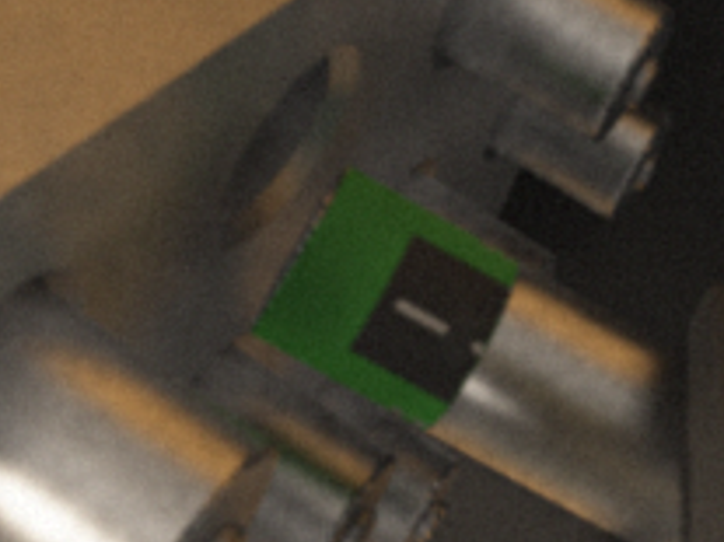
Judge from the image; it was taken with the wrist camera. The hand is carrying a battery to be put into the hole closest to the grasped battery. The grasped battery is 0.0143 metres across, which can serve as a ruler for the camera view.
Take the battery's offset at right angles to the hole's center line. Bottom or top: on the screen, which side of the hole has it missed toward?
bottom
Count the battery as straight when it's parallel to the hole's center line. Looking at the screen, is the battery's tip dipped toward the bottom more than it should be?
Yes
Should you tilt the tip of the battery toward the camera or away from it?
away
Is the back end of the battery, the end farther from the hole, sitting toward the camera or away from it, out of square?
Away from it
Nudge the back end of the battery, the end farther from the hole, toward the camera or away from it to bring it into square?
Toward the camera
